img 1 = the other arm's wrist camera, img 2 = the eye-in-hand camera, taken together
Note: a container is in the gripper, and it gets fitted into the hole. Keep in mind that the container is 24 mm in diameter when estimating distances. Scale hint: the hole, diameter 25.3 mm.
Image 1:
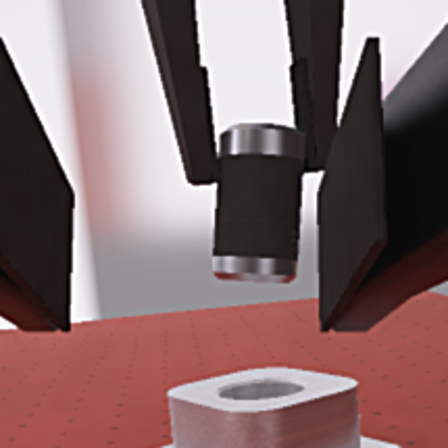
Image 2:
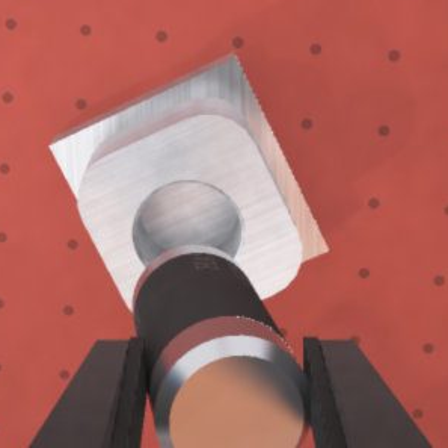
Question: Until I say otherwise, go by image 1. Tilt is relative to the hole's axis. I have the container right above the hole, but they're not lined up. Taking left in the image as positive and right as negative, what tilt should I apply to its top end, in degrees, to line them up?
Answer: 8°
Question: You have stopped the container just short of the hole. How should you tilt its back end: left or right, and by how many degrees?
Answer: Left, 8°
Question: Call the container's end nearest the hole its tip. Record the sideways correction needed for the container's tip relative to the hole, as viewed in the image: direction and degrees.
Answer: Right, 8°
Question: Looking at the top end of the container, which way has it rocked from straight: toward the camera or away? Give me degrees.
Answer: Away from the camera, 5°
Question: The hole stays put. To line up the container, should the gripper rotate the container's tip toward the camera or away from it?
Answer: Rotate the tip 5° away from the camera.
